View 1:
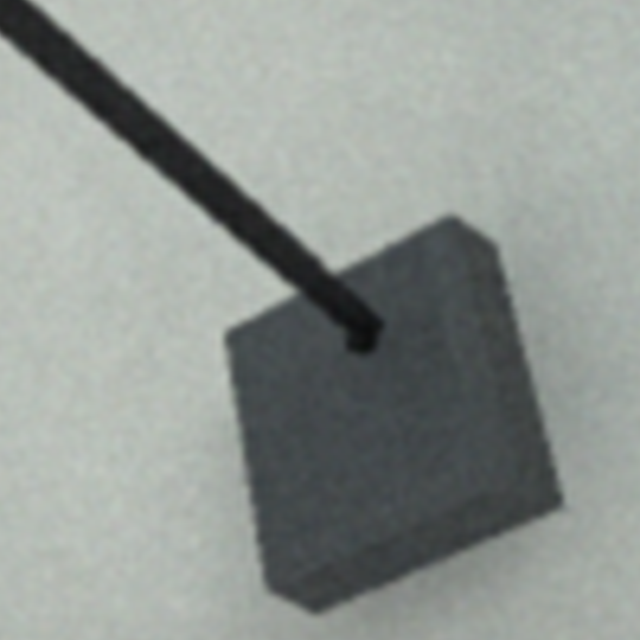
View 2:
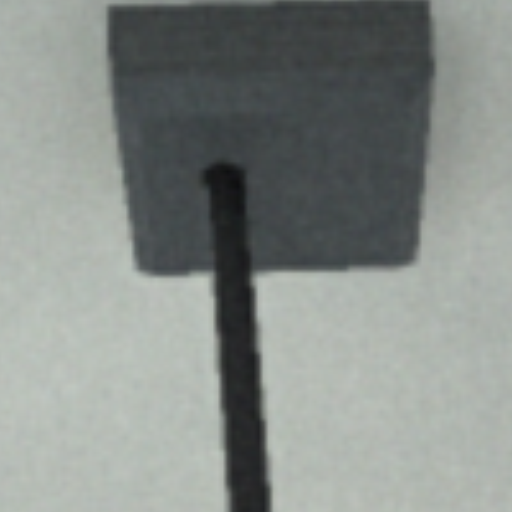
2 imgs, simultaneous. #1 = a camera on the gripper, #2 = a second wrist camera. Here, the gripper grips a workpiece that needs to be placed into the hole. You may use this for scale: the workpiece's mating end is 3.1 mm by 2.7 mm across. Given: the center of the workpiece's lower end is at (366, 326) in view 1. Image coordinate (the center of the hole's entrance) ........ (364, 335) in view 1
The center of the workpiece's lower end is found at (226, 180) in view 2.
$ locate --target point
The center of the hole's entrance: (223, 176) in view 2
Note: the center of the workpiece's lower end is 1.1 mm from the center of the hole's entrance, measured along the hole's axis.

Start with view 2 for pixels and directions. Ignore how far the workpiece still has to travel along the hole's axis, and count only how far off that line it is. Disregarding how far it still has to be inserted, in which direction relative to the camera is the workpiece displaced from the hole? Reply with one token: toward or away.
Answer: toward

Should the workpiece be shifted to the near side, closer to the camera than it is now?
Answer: No

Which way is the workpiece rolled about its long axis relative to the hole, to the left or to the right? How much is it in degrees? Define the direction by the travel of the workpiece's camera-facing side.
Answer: Hard to tell from this view: somewhere between 15 degrees left and 27 degrees right. A closer look or another angle would help.

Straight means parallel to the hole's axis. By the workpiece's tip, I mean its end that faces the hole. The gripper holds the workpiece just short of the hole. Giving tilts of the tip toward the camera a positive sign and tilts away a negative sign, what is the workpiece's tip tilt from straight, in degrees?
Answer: -9°

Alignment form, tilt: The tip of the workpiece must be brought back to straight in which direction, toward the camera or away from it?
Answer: The tip must be brought back 9° toward the camera.

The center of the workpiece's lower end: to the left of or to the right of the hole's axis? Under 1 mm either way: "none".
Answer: none

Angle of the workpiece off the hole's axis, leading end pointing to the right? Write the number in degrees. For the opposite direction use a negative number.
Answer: -2
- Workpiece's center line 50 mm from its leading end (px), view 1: (21, 22)
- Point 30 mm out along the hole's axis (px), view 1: (116, 184)
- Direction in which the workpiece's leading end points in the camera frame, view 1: [0.60, 0.48, 0.64]
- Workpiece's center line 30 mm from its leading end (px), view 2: (248, 496)
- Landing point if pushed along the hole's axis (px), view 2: (225, 168)
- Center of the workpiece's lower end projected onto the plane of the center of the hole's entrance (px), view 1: (374, 331)

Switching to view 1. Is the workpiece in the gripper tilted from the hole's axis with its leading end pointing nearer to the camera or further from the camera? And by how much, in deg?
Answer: Further, 7 degrees
